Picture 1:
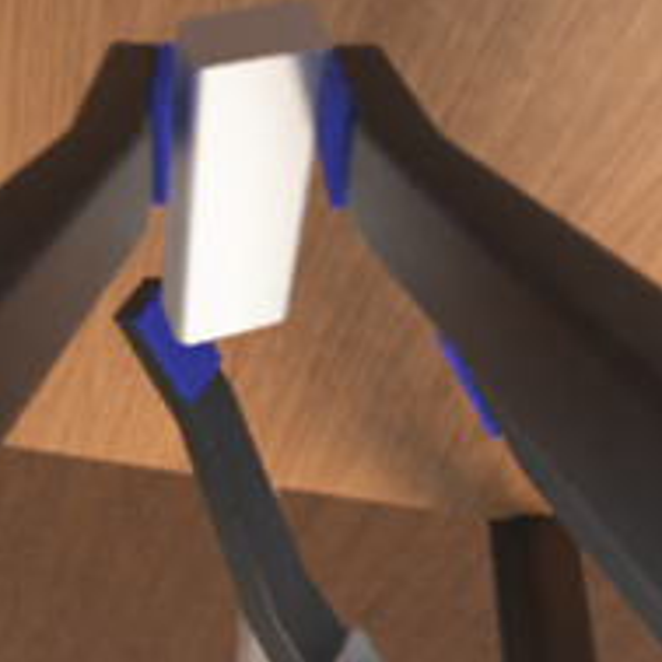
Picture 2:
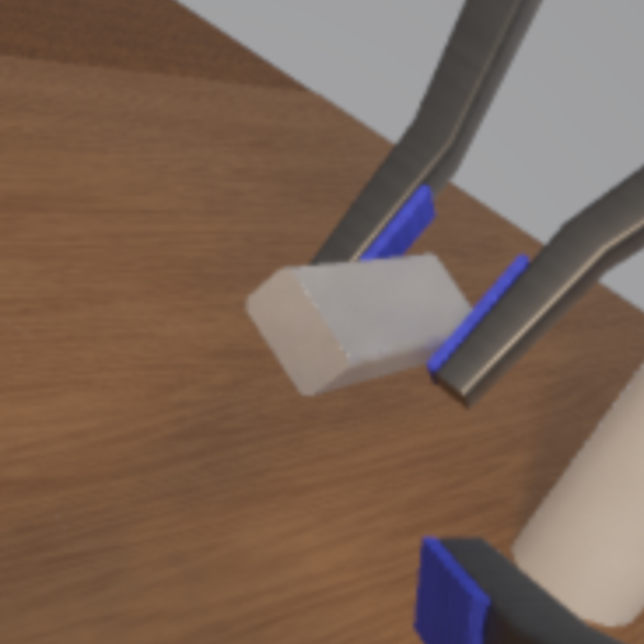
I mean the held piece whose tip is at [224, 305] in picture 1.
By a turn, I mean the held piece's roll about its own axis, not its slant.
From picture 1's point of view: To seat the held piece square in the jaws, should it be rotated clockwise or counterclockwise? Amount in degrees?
Clockwise, 18 degrees
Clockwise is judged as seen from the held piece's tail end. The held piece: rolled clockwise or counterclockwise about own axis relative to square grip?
Counterclockwise
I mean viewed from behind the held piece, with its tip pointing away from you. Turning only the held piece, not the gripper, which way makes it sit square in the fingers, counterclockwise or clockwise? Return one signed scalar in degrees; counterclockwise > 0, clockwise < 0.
-18
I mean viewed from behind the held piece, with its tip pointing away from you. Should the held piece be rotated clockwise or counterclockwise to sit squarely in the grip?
Clockwise
